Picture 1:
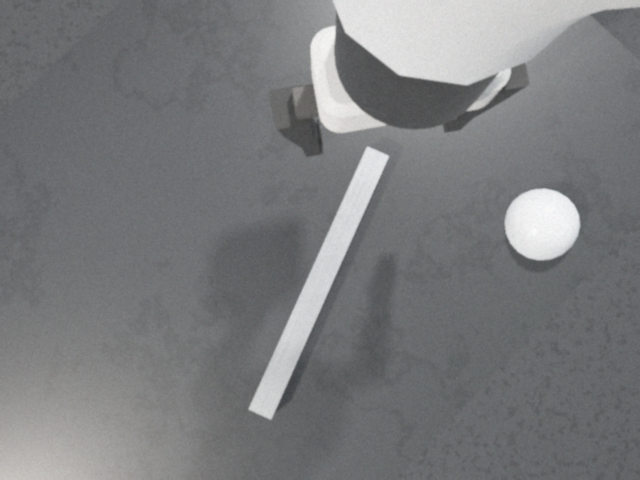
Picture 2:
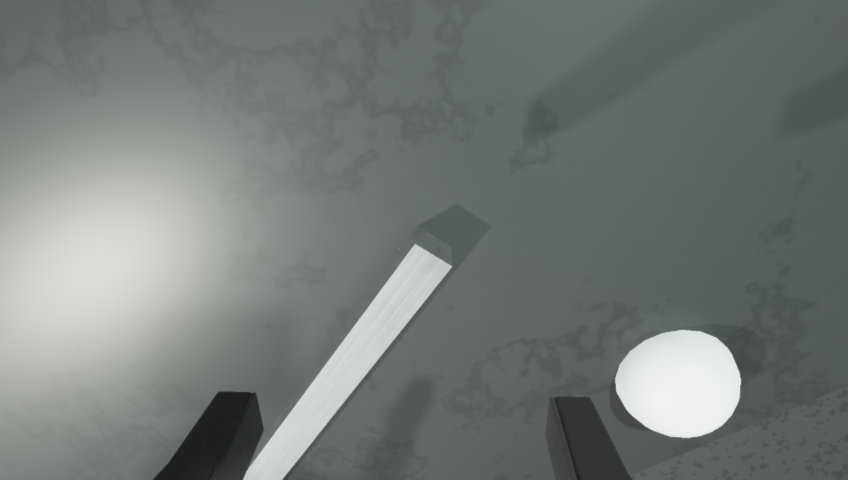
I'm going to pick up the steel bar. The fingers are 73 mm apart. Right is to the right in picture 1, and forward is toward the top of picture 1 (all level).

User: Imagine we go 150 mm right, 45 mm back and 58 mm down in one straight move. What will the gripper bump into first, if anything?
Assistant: Nothing
